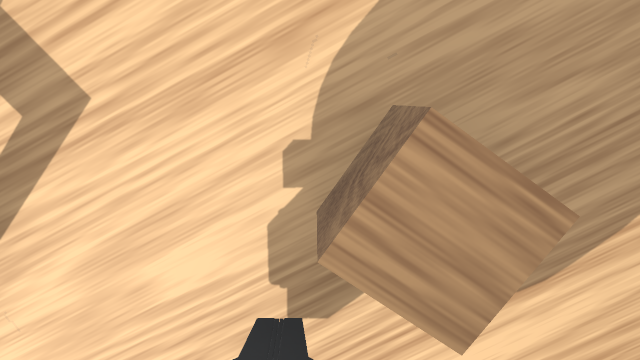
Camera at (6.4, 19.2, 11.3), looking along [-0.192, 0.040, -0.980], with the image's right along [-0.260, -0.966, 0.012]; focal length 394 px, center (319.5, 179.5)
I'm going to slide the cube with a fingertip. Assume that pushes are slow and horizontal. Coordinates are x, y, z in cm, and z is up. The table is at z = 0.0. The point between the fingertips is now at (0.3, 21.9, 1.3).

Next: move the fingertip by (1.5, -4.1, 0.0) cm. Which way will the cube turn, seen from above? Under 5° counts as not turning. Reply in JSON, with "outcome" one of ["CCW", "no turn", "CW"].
{"outcome": "CCW"}

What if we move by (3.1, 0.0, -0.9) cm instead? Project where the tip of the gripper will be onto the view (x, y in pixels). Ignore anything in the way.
(252, 231)

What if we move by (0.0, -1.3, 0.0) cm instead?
(324, 331)

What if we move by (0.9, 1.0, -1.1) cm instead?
(242, 302)
